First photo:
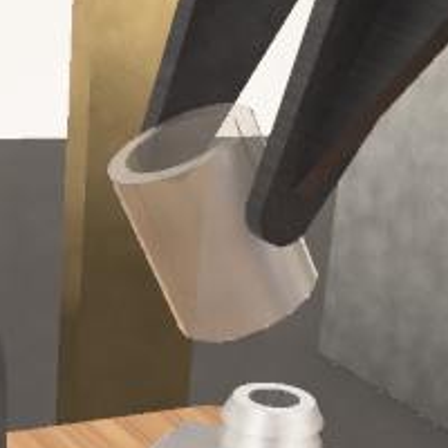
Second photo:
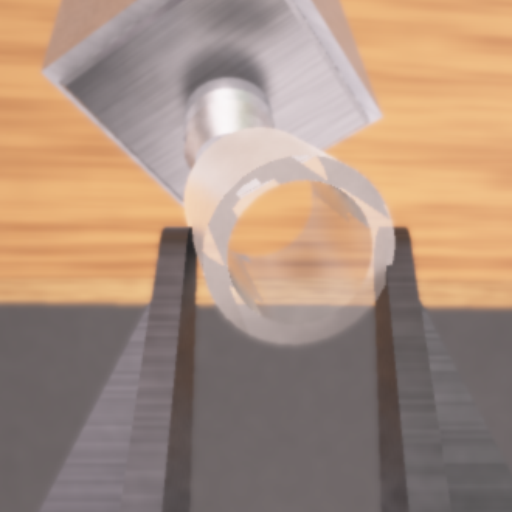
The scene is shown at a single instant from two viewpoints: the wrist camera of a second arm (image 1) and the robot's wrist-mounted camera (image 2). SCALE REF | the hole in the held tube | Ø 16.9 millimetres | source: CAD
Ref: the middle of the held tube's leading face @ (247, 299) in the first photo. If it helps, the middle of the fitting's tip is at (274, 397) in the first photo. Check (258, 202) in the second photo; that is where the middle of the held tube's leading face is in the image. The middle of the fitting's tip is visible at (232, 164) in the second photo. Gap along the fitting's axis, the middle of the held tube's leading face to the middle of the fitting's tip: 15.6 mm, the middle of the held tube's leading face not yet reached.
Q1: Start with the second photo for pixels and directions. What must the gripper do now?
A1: Swing the held tube's back end 8° to the left and 27° away from the viewer, pivoting on its leading end. Shift the held tube 3.5 mm to the left and 4.3 mm away from the viewer. Then slide it straight on.
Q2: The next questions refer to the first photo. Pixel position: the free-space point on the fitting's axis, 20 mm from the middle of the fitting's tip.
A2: (287, 274)
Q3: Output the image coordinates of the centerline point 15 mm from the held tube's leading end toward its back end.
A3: (211, 214)
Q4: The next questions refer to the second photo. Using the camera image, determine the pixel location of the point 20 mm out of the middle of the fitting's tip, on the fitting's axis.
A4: (239, 245)
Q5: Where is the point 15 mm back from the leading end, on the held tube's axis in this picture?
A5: (279, 227)
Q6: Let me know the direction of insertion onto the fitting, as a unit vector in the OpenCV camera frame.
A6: [-0.11, -0.74, 0.67]
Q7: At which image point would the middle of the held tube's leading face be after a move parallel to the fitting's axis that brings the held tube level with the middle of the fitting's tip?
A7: (251, 141)
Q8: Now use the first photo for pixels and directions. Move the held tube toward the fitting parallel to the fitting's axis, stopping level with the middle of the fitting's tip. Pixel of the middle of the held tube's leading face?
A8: (238, 395)
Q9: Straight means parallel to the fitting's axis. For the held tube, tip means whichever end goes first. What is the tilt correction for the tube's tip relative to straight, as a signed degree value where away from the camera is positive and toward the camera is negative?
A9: -13°
